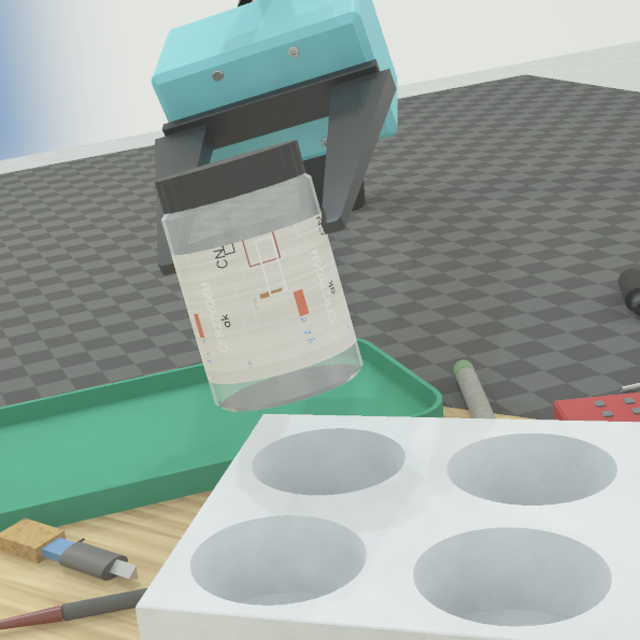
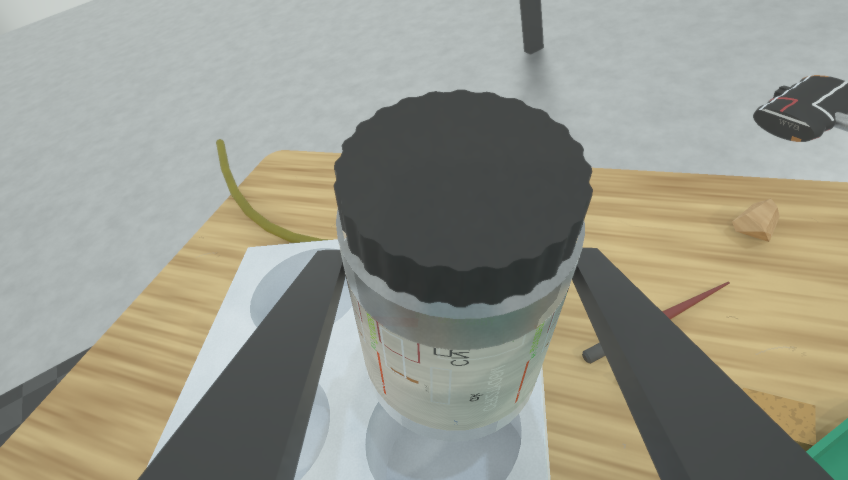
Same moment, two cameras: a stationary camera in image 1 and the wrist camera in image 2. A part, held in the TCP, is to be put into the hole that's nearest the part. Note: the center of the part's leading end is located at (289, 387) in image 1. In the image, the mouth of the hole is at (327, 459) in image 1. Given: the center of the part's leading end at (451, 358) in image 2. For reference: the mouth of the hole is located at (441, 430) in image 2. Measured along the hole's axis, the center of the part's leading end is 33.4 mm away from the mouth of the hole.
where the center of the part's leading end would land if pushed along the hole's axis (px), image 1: (298, 469)
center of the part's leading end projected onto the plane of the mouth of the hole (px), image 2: (467, 408)
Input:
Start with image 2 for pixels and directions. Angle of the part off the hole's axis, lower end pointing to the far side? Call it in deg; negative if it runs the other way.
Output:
10
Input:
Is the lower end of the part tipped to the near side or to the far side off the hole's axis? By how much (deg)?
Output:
far side, 10°
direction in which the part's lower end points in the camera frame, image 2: [0.02, 0.63, 0.78]
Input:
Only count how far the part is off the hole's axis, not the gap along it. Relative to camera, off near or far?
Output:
Far
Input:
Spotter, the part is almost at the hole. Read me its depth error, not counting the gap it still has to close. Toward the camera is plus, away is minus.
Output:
-4.8 mm
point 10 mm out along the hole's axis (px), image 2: (436, 417)
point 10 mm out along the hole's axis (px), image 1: (325, 435)
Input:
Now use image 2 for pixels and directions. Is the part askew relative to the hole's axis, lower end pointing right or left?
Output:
left
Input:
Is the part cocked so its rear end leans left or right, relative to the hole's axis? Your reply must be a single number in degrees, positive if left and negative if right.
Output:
-9
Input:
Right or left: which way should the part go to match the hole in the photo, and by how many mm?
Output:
Left, 11.7 mm
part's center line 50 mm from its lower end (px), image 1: (252, 257)
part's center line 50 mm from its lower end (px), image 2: (456, 269)
